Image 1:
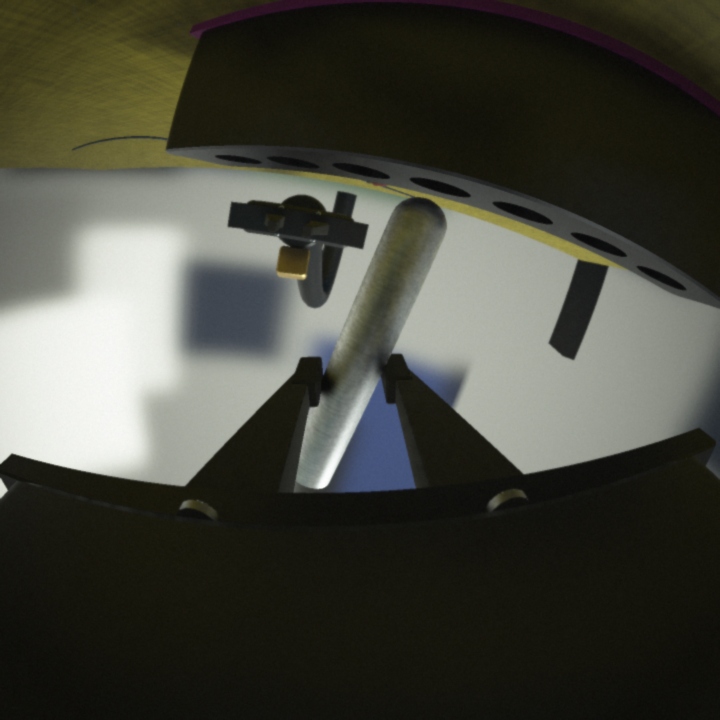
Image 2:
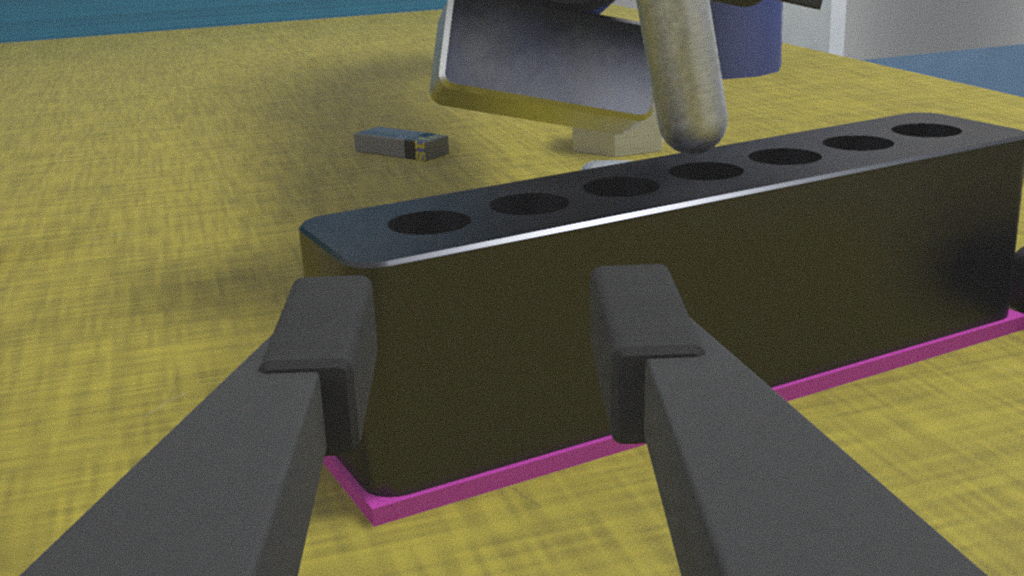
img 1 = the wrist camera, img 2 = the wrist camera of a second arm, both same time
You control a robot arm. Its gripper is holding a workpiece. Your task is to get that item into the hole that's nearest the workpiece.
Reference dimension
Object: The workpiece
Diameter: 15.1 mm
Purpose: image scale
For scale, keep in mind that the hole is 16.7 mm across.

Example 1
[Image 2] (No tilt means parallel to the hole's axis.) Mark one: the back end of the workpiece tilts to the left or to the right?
left
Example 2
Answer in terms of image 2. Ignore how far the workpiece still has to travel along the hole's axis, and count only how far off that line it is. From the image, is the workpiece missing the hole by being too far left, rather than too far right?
Yes
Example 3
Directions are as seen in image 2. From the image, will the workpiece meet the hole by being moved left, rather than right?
No
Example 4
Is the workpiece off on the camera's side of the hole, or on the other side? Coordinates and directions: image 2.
the camera's side
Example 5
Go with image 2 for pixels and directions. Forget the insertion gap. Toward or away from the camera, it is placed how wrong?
Too much toward the camera
